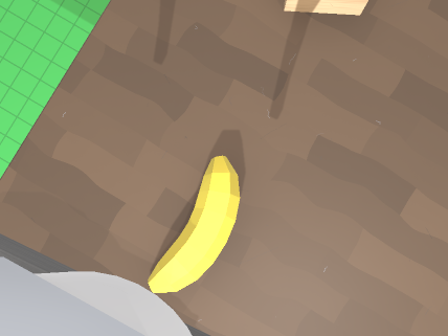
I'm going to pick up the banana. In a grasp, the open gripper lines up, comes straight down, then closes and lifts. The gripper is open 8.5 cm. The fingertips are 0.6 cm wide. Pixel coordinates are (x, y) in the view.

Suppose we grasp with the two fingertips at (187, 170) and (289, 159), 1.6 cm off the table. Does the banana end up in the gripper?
No.
